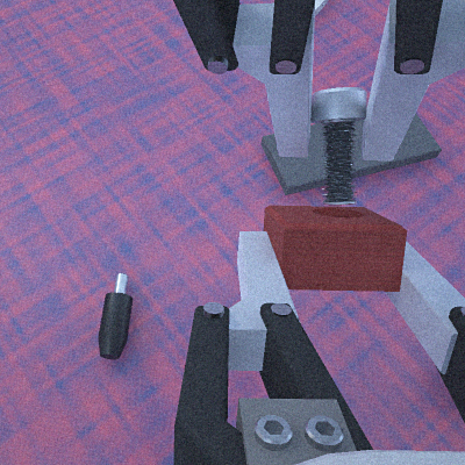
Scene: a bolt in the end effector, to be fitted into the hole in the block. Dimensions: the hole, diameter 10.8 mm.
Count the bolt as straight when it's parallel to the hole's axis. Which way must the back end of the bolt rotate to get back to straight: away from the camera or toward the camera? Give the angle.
Toward the camera, 5.1°

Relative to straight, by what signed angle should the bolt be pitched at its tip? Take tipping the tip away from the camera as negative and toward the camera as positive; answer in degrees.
-5.1°

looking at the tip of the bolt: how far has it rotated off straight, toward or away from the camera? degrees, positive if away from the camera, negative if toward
-5.1°

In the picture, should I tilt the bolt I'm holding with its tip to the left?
Yes

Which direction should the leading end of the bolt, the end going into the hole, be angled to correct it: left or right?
left

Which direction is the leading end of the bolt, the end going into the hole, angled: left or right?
right
